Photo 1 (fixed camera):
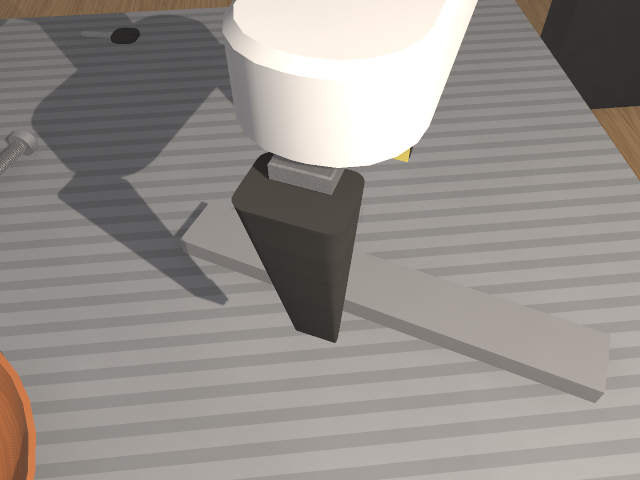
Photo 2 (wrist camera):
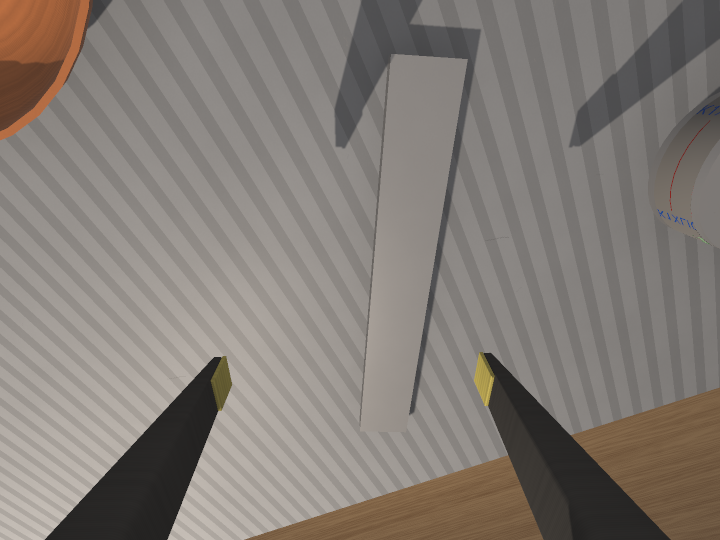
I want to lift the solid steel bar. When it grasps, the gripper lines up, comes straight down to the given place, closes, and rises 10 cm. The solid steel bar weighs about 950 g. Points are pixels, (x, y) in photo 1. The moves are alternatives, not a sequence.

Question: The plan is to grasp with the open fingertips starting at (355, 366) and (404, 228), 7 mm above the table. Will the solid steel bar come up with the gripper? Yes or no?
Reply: Yes

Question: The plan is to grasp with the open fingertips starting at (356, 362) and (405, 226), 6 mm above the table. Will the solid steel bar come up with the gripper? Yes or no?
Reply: Yes

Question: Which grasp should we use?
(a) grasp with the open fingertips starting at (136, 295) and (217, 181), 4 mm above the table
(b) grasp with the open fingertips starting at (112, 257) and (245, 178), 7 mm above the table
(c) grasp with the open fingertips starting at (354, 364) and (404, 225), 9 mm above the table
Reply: (c)

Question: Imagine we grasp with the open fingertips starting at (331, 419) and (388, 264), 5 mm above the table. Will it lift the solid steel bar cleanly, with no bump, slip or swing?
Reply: Yes

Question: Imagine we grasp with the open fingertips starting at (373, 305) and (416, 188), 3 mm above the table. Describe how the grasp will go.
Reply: A finger hits the solid steel bar on the way in.

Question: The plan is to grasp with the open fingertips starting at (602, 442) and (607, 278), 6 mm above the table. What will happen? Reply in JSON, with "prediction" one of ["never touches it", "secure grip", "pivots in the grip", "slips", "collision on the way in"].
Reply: {"prediction": "pivots in the grip"}

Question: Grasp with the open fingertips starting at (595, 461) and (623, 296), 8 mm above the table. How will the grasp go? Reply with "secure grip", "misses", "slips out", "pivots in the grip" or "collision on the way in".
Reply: pivots in the grip

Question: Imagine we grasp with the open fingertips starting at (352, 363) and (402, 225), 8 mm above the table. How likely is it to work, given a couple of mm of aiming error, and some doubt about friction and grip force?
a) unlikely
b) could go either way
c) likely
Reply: c

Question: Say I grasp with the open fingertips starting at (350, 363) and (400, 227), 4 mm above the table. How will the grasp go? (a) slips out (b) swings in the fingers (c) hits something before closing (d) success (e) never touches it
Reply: d
